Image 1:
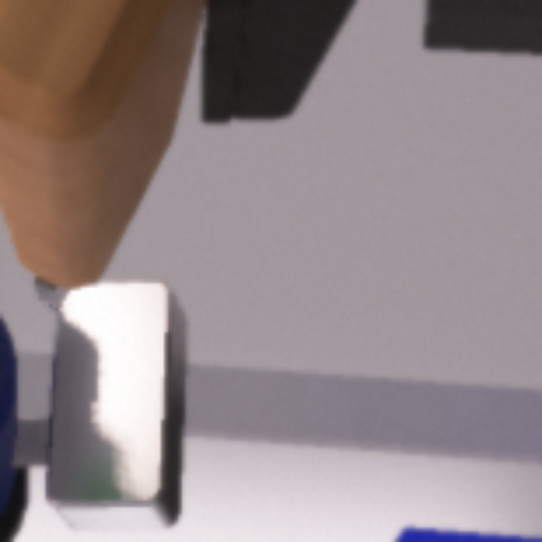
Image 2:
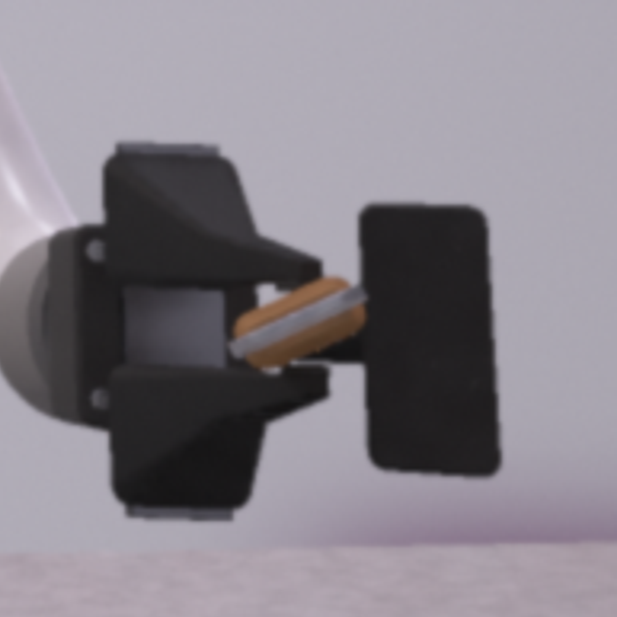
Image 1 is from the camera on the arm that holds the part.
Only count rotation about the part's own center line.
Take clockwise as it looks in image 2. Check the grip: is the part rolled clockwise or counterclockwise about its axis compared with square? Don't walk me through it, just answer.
Counterclockwise
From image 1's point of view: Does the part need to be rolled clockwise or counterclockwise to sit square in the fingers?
Counterclockwise
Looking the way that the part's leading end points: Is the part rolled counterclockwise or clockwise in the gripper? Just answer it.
Clockwise
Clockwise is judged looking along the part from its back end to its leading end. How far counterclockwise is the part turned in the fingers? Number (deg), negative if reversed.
-26.0
